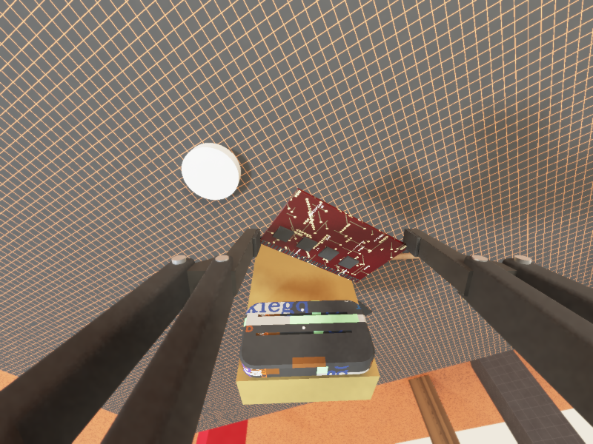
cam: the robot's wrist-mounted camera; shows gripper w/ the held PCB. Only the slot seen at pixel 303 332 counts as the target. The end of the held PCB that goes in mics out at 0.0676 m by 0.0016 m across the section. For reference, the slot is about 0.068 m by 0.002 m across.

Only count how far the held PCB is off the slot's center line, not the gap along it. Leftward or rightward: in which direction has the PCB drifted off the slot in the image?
Rightward
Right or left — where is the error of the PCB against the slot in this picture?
Right
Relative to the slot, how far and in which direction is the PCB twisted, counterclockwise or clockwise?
It's twisted 2° clockwise.
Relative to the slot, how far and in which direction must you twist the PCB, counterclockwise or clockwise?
Twist it 2° counterclockwise.
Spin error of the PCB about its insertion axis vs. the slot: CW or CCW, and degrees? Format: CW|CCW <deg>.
CW 2
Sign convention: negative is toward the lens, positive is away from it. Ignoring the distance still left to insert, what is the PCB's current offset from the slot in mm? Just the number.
5.3
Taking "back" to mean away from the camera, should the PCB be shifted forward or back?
forward
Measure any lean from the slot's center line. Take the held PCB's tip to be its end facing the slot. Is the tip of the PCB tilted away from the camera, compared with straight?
Yes
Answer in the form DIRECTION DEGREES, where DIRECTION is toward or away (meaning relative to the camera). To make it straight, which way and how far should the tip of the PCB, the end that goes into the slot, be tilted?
toward 11
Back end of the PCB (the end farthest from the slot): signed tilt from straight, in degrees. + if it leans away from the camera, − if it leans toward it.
-11°
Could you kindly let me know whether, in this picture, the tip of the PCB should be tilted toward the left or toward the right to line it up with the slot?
The tip should be tilted toward the right.
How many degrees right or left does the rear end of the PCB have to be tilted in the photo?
32° left.
